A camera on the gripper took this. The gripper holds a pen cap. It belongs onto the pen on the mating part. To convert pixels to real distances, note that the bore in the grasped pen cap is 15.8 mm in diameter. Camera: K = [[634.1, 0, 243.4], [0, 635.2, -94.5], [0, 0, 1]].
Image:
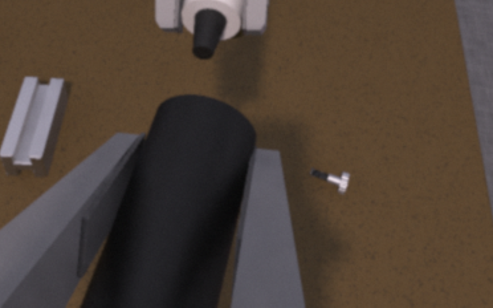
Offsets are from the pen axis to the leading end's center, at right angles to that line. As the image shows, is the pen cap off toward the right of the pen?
Yes
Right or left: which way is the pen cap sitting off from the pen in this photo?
right
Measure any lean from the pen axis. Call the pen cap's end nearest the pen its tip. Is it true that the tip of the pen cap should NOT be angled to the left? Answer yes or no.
no
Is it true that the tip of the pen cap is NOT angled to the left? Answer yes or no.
yes
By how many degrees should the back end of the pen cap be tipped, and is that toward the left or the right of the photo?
5°, toward the right.
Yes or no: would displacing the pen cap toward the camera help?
No
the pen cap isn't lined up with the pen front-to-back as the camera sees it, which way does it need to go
back, away from the camera
